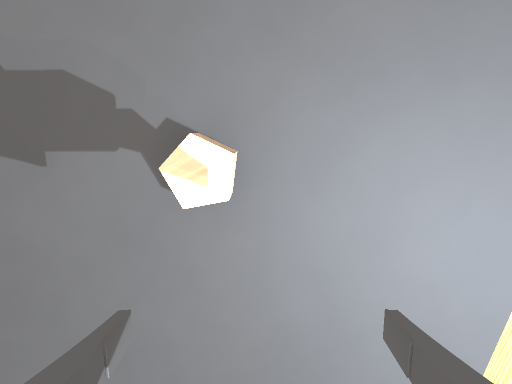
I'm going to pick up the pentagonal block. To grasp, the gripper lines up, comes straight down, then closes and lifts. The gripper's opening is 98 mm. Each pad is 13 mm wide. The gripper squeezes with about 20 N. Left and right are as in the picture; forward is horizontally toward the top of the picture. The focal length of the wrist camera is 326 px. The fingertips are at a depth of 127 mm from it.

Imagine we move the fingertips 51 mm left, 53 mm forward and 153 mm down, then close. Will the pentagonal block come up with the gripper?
Yes.

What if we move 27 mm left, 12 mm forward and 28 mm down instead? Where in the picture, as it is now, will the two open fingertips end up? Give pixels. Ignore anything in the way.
(96, 265) and (305, 265)

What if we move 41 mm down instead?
(162, 278) and (353, 277)
